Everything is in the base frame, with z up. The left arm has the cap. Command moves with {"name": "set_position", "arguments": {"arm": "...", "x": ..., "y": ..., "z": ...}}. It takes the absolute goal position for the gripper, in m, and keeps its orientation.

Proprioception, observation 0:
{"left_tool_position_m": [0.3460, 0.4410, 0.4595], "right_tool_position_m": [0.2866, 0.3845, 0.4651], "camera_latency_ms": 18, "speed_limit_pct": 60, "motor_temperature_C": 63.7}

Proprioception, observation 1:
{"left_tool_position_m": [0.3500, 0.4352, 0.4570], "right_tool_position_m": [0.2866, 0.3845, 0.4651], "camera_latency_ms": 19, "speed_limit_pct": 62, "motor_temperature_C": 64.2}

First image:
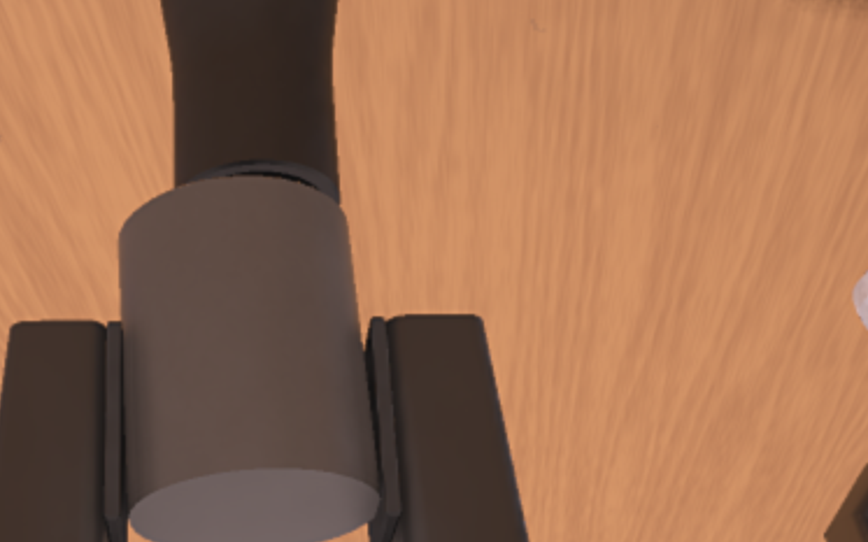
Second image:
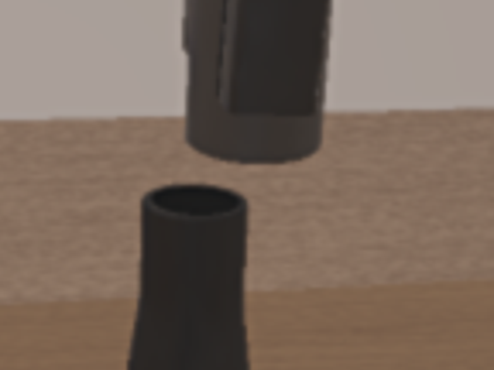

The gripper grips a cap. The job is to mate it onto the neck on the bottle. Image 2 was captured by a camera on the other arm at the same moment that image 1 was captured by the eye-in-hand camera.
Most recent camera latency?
19 ms
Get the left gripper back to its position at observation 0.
{"name": "set_position", "arguments": {"arm": "left", "x": 0.3460, "y": 0.4410, "z": 0.4595}}
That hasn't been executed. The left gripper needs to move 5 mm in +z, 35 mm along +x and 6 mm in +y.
{"name": "set_position", "arguments": {"arm": "left", "x": 0.3850, "y": 0.4412, "z": 0.4620}}
